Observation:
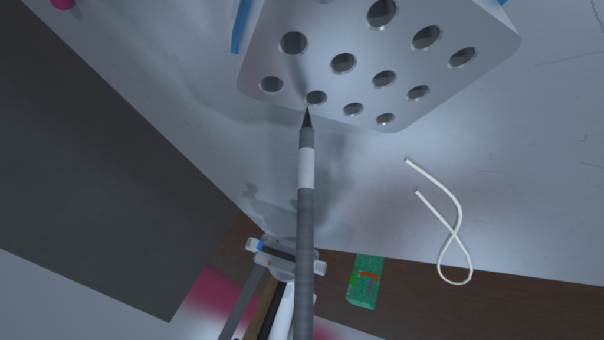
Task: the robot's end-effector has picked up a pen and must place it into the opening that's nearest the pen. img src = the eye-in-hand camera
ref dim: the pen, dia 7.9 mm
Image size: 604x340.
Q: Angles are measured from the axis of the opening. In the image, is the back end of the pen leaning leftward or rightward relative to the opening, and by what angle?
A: Leftward, 6°

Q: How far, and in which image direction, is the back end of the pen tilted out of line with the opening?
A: 6° to the left

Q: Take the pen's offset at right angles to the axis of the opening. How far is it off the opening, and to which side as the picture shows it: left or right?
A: 5 mm to the left

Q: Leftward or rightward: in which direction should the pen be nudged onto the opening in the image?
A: Rightward

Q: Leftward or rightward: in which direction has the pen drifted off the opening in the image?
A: Leftward

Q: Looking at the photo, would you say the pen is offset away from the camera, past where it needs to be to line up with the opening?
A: Yes

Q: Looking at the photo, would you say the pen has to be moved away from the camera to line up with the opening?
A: No
